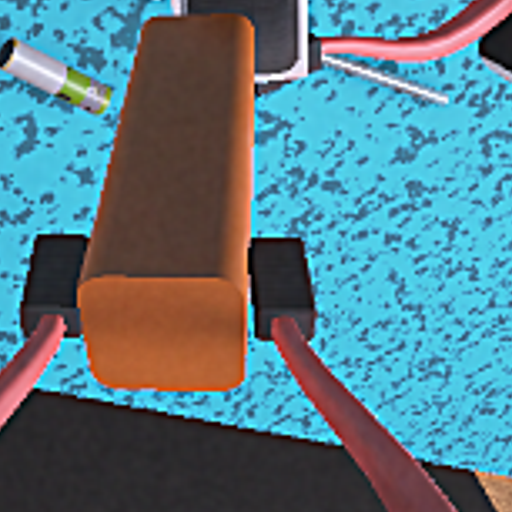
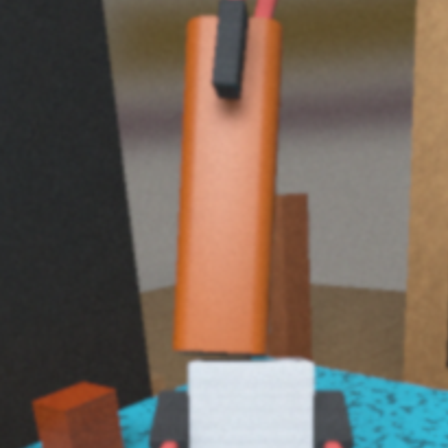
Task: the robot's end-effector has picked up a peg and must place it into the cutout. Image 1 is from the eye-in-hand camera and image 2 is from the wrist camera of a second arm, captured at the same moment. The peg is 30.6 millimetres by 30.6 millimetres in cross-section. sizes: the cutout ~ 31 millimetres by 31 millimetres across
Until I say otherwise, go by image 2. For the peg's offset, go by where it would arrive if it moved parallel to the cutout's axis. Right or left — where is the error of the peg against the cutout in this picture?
Left
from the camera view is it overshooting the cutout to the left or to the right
to the left
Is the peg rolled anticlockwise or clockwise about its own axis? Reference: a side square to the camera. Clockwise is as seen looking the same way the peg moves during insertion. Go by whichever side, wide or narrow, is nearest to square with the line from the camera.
clockwise
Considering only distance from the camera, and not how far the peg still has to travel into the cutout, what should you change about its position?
Move it closer to the camera
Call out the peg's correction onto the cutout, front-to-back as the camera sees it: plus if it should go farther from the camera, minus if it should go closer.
-13 mm
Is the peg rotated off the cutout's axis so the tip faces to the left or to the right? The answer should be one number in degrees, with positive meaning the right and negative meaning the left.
-3
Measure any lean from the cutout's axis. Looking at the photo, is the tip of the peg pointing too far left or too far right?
It's pointing too far left.
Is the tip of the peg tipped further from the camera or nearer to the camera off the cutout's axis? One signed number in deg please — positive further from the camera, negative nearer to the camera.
-4
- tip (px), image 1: (198, 66)
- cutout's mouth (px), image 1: (241, 27)
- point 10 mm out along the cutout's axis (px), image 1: (242, 46)
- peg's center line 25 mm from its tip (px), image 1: (192, 115)
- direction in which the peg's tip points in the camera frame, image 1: [0.08, -0.66, 0.75]
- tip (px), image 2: (222, 354)
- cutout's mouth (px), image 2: (251, 360)
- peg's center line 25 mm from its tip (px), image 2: (226, 279)
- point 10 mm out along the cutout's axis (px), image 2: (251, 328)
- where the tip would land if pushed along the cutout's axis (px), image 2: (222, 359)
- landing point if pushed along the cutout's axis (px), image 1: (198, 63)
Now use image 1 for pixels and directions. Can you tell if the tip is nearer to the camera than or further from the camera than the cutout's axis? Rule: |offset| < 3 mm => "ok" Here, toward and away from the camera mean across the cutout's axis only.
further
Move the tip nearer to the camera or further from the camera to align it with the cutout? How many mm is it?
10 mm nearer
